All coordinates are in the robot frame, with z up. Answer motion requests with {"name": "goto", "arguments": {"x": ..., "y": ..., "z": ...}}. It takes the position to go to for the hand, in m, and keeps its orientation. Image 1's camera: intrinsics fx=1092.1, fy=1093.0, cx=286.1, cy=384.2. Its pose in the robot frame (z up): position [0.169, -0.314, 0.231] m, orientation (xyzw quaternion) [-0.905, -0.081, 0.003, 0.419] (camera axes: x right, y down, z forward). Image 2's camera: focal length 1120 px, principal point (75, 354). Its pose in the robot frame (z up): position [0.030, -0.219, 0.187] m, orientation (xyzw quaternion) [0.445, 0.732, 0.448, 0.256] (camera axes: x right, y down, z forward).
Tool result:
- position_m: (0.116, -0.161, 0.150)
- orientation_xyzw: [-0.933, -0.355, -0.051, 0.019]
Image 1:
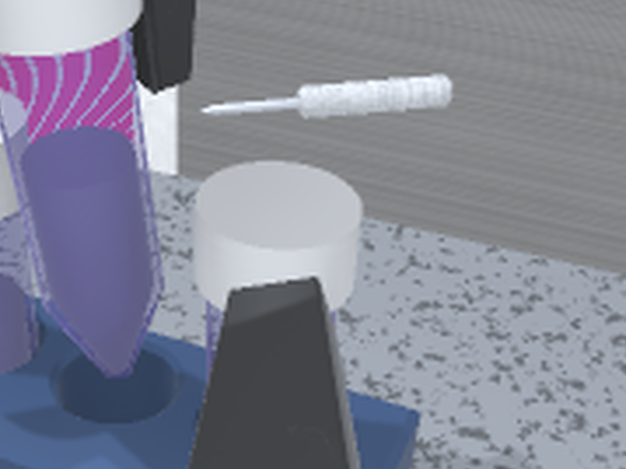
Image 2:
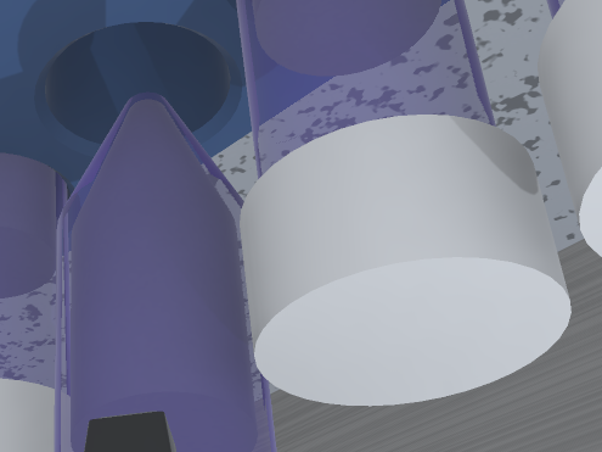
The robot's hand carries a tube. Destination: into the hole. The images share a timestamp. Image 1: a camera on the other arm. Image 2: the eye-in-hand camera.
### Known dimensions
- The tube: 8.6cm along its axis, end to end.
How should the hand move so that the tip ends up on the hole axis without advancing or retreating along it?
{"name": "goto", "arguments": {"x": 0.116, "y": -0.162, "z": 0.150}}
